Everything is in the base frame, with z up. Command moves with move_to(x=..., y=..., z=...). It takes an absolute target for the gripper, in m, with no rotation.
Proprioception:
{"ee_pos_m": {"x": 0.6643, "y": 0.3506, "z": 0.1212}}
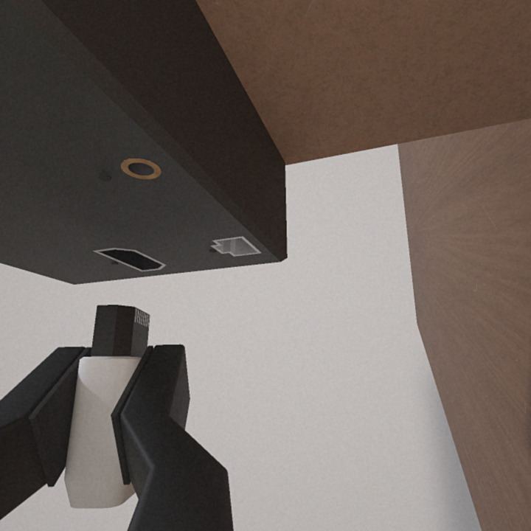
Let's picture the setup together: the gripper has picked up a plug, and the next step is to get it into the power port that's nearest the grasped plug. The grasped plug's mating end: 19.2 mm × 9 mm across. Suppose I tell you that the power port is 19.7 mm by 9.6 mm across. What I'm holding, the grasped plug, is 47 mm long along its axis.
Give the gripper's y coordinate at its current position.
0.3506
